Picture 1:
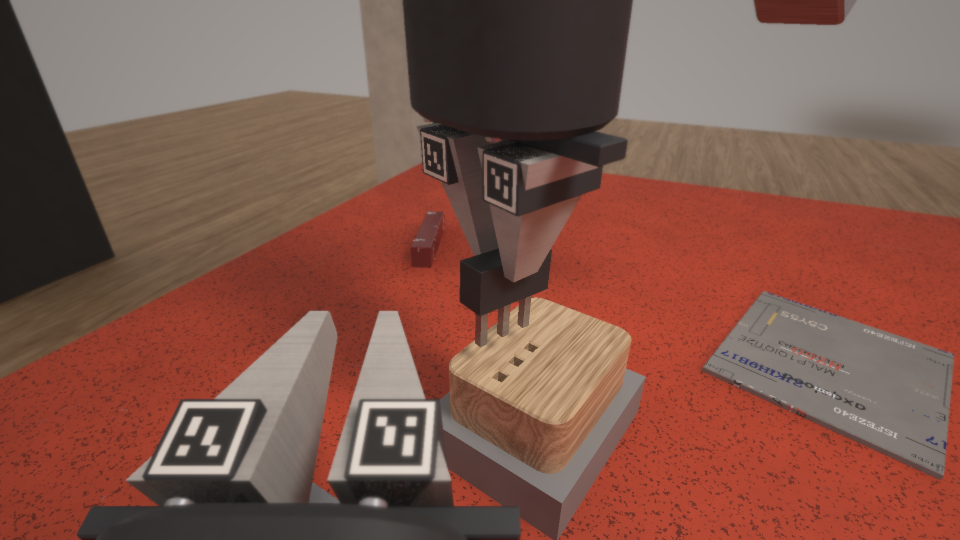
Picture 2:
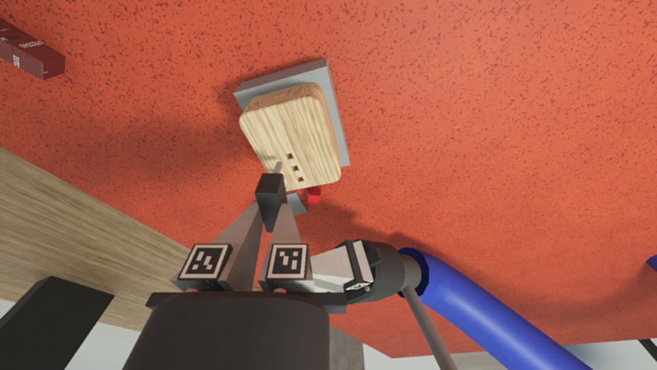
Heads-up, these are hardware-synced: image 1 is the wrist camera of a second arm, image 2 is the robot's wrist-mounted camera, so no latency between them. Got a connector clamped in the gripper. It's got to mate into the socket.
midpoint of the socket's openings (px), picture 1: [515, 360]
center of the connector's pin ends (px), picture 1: [502, 334]
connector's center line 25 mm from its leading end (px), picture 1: [505, 283]
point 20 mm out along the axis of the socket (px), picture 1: [518, 321]
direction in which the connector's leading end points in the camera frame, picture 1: [-0.03, 0.89, 0.46]
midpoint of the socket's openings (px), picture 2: [294, 168]
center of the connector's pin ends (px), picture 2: [282, 176]
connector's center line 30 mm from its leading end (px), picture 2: [273, 205]
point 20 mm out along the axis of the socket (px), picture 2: [291, 186]
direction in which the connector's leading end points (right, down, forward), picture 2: [0.02, -0.66, 0.75]
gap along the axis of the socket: 8.9 mm
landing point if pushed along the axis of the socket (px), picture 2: [283, 169]
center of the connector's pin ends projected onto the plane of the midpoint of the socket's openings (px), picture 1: [502, 350]
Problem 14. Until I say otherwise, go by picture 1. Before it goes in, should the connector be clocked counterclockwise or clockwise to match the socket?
counterclockwise
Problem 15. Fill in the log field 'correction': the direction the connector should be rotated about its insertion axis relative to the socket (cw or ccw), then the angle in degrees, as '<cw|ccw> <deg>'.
ccw 14.6
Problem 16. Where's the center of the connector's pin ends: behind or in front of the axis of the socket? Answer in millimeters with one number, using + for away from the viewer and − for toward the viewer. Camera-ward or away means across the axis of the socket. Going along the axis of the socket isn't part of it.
+6.2
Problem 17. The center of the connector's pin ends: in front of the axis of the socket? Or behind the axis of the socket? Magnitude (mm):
behind, 6.2 mm
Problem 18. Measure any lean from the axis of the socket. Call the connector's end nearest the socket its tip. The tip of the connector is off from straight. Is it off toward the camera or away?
toward
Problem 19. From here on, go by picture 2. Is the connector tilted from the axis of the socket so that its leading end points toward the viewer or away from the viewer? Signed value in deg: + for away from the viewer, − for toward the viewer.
+1.8
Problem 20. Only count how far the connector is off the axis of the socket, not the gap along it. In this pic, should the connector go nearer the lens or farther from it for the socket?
Nearer
